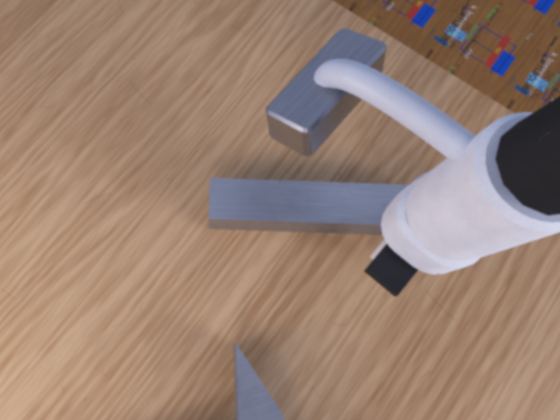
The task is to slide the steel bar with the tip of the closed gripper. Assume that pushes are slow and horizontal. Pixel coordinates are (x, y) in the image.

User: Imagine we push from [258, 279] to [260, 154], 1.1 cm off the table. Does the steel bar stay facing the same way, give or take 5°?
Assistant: No
